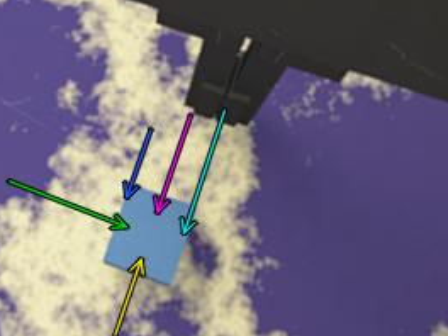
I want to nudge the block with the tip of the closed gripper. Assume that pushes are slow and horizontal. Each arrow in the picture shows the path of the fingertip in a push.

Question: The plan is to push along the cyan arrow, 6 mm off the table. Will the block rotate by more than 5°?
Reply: Yes
